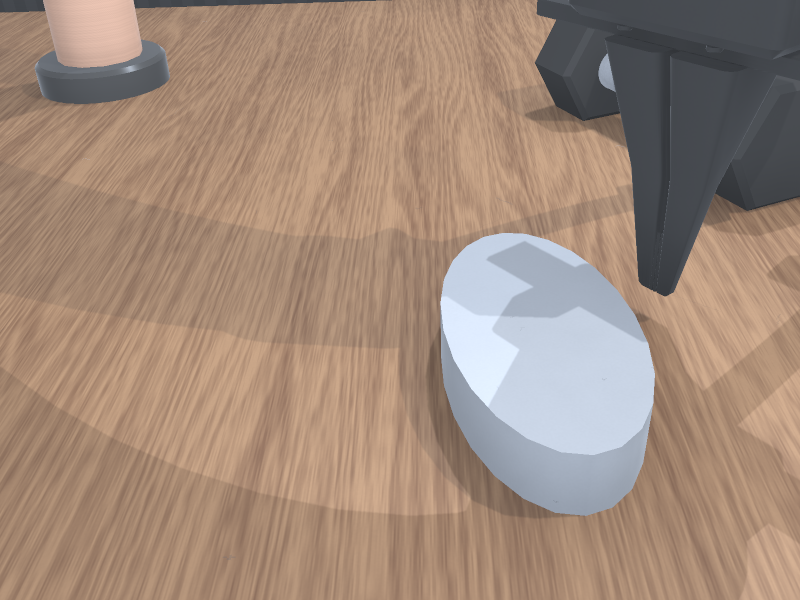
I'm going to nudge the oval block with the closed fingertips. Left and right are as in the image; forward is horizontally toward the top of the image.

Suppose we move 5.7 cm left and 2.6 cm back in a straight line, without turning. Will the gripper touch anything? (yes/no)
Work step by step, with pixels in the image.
Path of the gripper's tip: (655, 289) to (516, 332)
Height above the table: 1.1 cm to 1.1 cm
After 2.1 cm, a finger hits the oval block at (593, 268).
Answer: yes
